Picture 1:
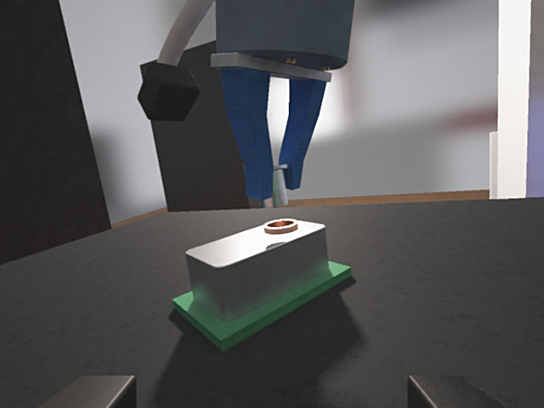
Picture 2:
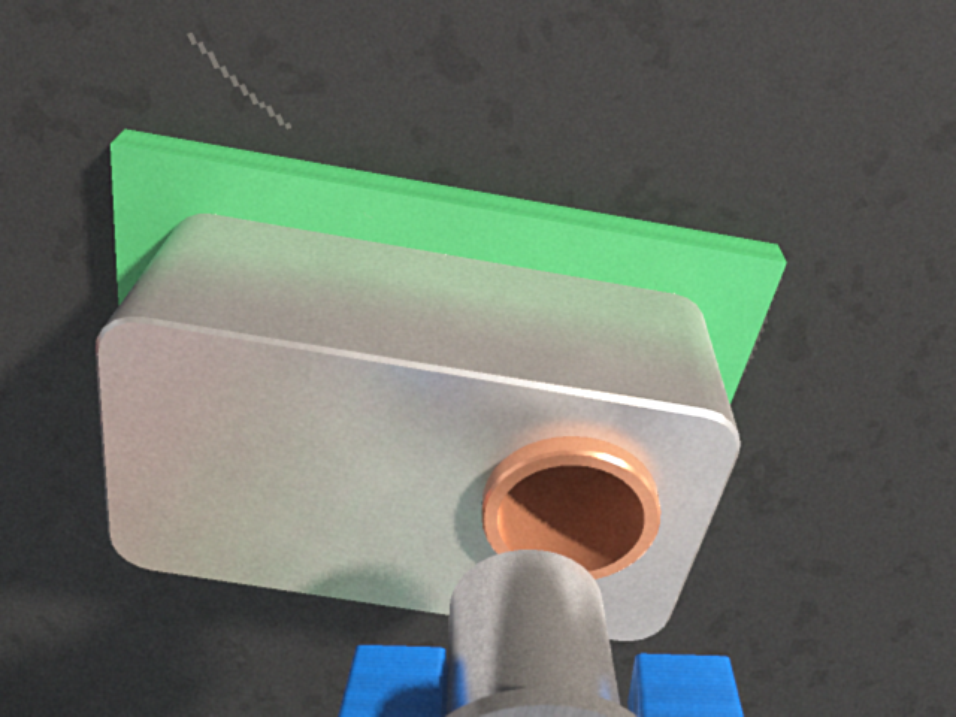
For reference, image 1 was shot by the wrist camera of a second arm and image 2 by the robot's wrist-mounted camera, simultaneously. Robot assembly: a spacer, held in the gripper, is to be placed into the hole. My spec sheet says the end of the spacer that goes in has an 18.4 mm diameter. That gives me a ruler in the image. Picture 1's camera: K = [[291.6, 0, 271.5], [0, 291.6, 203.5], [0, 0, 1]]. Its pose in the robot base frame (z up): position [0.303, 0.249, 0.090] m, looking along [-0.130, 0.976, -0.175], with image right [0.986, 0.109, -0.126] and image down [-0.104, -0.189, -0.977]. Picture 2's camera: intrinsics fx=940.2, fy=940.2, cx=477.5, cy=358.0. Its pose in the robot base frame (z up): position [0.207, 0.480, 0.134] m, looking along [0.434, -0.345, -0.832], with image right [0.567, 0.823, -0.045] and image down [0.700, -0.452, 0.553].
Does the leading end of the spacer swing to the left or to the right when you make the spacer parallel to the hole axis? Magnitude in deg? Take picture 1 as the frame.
1° left
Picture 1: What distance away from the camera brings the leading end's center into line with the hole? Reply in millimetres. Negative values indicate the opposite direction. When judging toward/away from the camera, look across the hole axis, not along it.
5.3
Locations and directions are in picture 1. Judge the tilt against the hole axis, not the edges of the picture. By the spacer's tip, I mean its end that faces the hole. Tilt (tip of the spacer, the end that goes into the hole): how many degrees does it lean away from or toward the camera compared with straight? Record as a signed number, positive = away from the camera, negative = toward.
-5°
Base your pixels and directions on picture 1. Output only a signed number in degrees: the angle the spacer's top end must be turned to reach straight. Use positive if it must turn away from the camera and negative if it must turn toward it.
-5
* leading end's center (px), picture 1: (274, 205)
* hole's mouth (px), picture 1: (280, 223)
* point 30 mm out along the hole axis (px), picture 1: (274, 179)
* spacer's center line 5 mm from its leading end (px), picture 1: (272, 198)
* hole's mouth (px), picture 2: (570, 521)
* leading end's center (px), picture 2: (525, 608)
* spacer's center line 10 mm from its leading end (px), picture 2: (530, 673)
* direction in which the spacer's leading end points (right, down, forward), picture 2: [-0.01, -0.49, 0.87]
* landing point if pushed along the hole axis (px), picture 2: (526, 528)
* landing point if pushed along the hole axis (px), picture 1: (276, 226)
